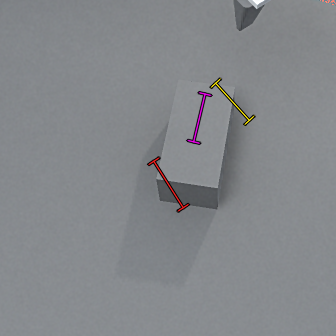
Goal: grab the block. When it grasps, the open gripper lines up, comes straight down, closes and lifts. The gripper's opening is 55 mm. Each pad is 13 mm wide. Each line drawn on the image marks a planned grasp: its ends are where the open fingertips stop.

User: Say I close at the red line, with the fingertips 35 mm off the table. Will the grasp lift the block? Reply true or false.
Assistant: false
